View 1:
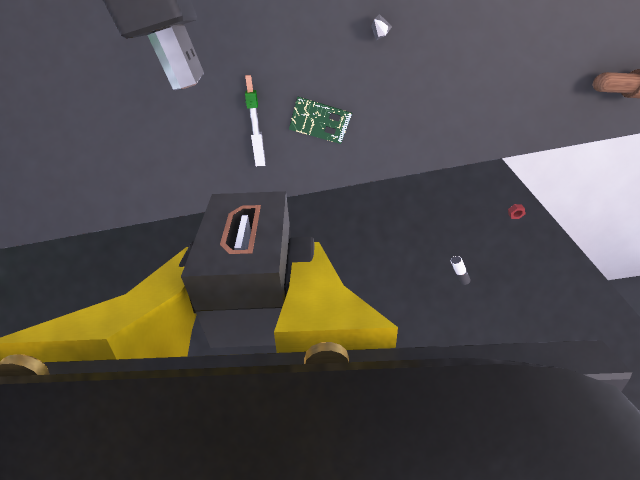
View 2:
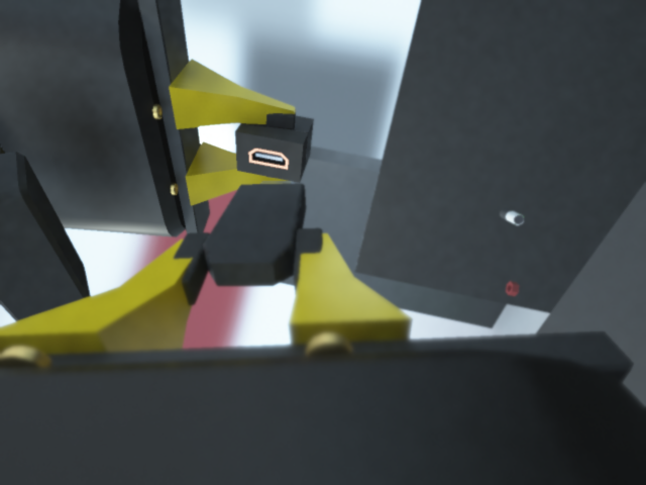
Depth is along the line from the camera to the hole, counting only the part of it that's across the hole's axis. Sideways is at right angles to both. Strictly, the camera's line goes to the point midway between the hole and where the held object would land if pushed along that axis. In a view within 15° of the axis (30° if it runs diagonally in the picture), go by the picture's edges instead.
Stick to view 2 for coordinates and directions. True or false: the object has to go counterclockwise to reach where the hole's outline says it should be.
False.
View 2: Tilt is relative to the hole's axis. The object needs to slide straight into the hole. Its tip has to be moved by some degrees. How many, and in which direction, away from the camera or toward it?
14 degrees, toward the camera.
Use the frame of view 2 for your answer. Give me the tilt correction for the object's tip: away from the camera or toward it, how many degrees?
Toward the camera, 14°
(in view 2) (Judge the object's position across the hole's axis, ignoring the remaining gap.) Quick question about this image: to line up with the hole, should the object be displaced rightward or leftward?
It should be displaced leftward.
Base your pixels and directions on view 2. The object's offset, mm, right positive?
8 mm
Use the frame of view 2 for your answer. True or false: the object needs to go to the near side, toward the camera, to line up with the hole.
False
